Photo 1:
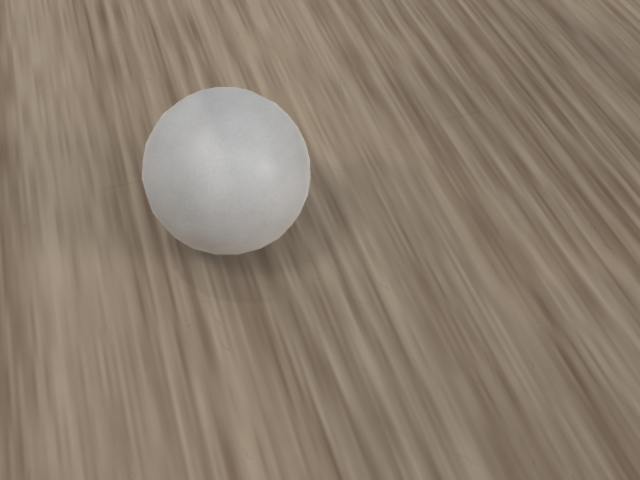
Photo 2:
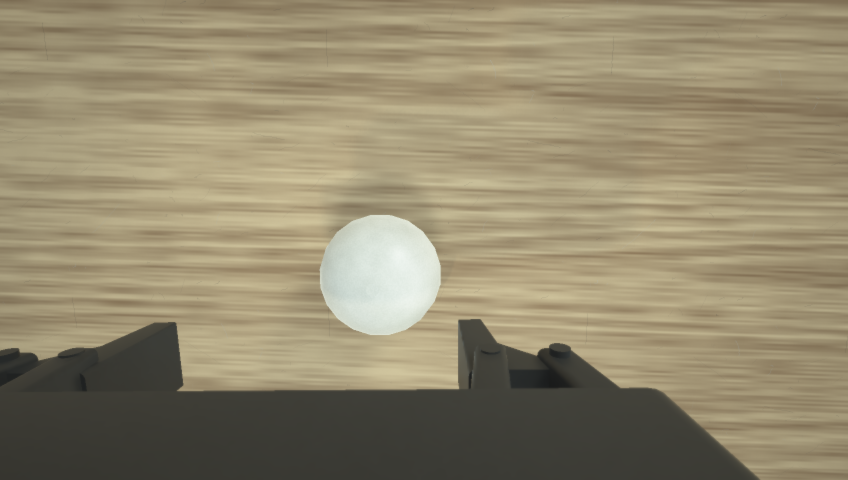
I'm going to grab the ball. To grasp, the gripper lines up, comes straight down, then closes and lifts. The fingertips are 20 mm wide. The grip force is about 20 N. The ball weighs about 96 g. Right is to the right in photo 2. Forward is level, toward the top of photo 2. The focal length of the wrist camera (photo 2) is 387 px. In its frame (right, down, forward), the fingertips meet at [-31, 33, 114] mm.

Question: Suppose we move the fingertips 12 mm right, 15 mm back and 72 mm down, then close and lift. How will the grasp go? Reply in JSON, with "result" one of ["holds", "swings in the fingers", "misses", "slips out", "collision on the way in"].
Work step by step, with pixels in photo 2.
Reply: Open fingertips: [303, 319] and [472, 317]
Their height above the table: 69 mm
Way in: clear.
Between the pads: nothing. They close 2 mm short of it.
Answer: {"result": "misses"}

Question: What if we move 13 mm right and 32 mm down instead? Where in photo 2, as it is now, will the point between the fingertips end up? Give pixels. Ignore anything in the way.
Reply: [376, 316]

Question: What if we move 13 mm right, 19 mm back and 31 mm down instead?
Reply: [378, 363]

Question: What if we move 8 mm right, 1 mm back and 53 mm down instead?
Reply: [373, 301]

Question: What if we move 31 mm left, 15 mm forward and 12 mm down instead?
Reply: [231, 292]

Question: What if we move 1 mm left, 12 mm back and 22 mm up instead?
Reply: [291, 438]

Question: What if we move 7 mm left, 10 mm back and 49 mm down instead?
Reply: [334, 324]

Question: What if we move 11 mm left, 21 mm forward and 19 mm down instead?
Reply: [298, 268]

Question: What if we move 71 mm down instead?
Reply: [360, 288]
